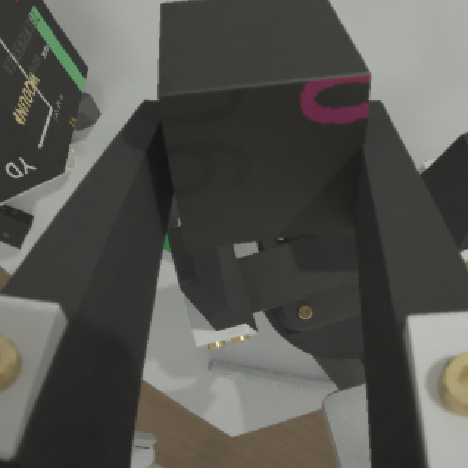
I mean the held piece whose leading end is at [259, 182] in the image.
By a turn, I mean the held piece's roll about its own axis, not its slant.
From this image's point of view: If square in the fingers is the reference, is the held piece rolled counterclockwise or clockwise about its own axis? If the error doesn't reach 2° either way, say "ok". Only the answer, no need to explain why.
counterclockwise
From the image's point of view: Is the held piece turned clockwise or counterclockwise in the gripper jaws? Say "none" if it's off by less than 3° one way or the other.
counterclockwise
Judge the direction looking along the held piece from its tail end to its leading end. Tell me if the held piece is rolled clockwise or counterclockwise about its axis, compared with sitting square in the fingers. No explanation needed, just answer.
counterclockwise
